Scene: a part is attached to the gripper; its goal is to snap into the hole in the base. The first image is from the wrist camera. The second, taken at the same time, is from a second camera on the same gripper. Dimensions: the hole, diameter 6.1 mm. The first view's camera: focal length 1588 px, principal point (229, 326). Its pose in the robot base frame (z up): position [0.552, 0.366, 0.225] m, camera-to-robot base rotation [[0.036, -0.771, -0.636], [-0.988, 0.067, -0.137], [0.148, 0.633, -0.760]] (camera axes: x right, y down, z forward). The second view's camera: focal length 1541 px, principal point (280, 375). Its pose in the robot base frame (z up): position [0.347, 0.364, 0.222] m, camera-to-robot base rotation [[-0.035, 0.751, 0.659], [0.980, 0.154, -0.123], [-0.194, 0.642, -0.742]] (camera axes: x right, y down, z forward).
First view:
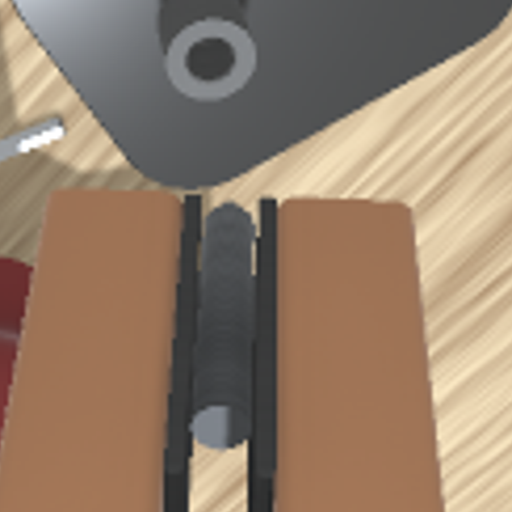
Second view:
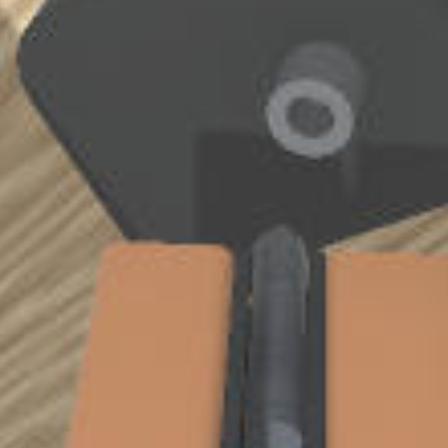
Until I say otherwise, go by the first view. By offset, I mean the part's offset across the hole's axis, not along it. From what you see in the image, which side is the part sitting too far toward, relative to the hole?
The left
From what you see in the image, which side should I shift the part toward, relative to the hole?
The right
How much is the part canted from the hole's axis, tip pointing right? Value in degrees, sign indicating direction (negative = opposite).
+10
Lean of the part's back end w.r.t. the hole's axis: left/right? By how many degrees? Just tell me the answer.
10 deg left
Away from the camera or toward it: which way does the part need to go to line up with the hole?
toward
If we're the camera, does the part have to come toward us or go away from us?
toward us
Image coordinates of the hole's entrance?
(211, 60)
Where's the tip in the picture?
(229, 207)
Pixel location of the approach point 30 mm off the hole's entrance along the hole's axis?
(249, 200)
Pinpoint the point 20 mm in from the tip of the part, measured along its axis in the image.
(225, 324)
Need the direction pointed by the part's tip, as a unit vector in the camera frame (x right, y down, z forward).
[0.02, -0.65, 0.76]
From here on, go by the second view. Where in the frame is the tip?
(281, 232)
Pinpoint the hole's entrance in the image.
(309, 118)
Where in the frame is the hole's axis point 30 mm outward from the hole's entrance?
(261, 255)
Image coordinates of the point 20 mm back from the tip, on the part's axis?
(276, 344)
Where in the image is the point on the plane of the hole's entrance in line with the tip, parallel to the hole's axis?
(324, 105)
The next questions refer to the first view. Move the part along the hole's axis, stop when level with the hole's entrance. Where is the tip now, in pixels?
(196, 76)
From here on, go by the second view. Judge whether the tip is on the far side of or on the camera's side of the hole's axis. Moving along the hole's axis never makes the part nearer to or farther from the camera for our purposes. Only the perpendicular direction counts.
Camera's side
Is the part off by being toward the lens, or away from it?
Toward the lens, 3 mm.
